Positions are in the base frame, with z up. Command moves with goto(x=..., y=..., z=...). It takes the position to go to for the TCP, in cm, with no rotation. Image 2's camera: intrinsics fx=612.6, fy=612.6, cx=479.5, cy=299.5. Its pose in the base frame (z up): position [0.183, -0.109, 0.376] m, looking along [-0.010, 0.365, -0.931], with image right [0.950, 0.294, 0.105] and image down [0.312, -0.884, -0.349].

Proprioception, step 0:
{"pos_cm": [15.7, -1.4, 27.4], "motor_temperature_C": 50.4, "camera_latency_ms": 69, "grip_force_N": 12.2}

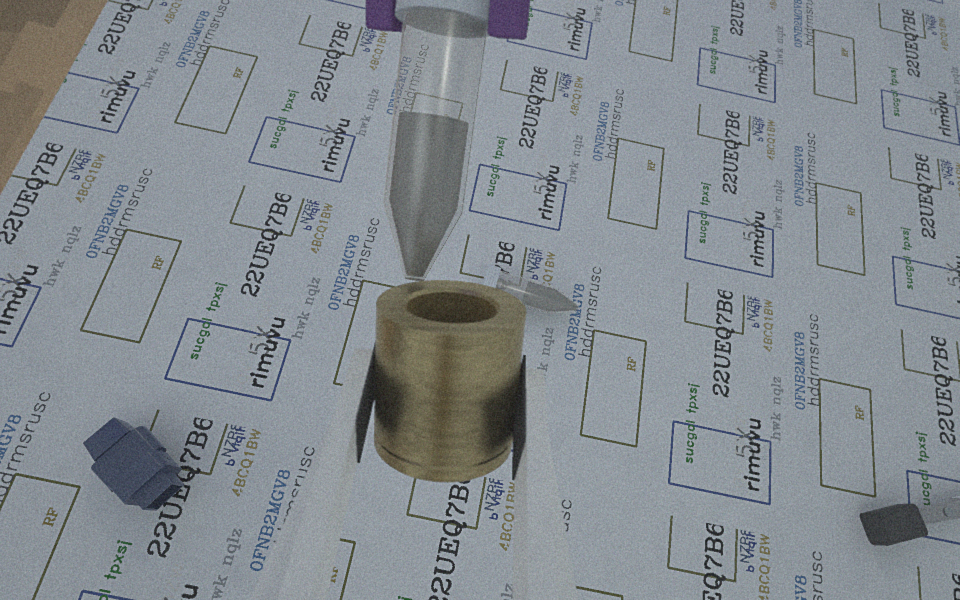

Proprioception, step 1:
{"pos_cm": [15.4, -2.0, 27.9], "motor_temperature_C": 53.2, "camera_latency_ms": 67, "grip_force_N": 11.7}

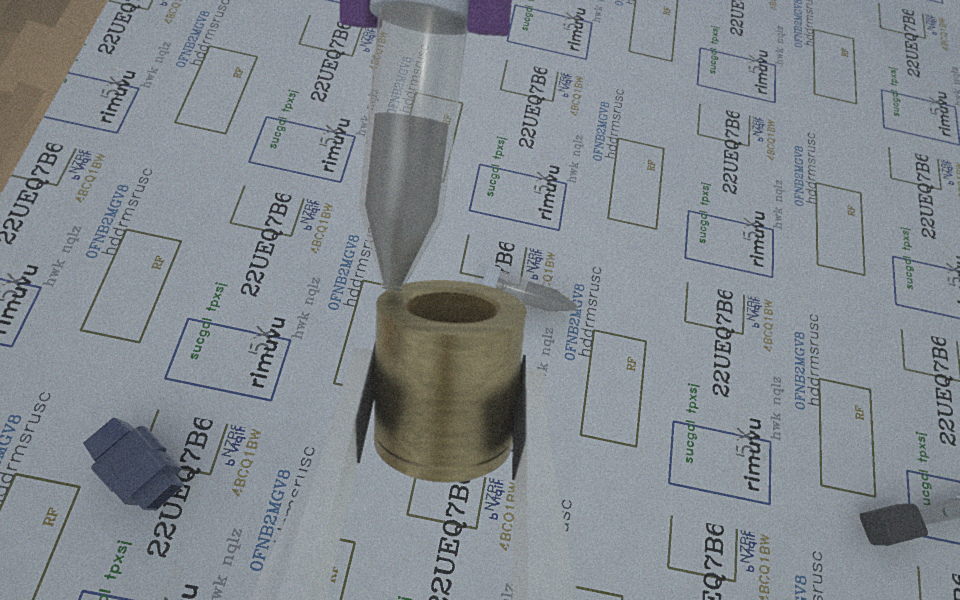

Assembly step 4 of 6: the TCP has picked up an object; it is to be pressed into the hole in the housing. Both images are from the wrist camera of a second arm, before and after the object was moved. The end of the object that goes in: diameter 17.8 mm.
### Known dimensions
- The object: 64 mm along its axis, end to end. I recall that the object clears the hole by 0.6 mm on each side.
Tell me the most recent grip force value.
11.7 N
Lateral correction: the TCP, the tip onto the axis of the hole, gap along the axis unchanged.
goto(x=16.7, y=-1.9, z=28.3)
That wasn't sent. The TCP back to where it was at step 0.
goto(x=15.7, y=-1.4, z=27.4)
